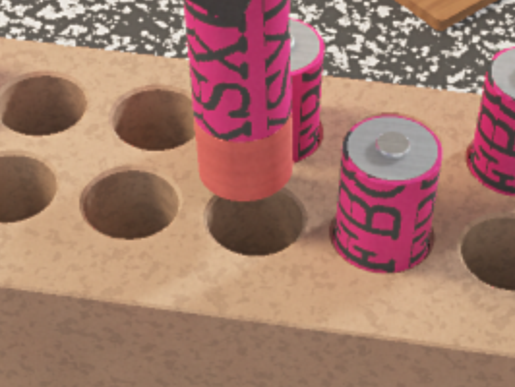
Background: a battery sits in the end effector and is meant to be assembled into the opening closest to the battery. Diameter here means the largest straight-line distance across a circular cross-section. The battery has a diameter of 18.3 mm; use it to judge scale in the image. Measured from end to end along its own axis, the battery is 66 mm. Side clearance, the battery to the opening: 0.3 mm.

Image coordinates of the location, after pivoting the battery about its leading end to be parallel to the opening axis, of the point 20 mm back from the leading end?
x=247, y=92
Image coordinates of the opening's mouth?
x=255, y=217
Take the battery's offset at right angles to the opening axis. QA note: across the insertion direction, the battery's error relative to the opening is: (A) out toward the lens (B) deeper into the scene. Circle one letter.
B
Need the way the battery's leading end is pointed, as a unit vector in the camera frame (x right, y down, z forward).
[0.04, 0.68, 0.73]
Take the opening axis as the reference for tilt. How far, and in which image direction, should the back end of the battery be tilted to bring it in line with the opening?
3° to the right
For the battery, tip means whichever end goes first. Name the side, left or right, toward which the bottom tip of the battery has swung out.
right
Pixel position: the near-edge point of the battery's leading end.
x=245, y=202
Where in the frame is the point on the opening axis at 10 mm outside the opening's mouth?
x=256, y=181
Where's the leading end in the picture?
x=245, y=169
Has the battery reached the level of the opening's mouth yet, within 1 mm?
No
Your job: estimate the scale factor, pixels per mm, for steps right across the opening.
5.1
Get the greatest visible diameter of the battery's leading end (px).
94
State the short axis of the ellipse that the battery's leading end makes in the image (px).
65
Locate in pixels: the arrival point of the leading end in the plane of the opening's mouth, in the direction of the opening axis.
x=245, y=198
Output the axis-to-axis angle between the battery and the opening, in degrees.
3
